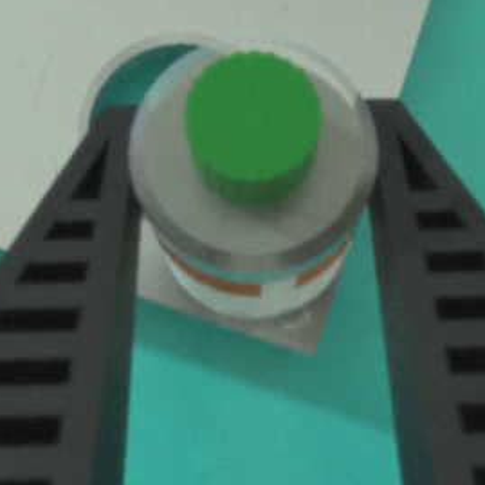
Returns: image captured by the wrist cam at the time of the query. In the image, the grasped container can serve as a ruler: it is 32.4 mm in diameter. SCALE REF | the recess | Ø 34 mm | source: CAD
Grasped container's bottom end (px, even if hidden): (254, 228)
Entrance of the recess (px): (179, 126)
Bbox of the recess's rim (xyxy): [86, 40, 271, 216]
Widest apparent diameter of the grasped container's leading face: 161 px
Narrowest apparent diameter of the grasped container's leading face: 156 px
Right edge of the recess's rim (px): (270, 111)
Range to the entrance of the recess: 18.0 cm
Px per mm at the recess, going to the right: 5.5
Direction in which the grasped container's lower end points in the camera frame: [0.00, 0.25, 0.97]
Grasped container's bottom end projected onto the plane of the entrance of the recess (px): (254, 230)

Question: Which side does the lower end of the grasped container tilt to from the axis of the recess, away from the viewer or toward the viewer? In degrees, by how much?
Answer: 0°

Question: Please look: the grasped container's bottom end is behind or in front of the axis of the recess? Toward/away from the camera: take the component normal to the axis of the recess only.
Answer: In front
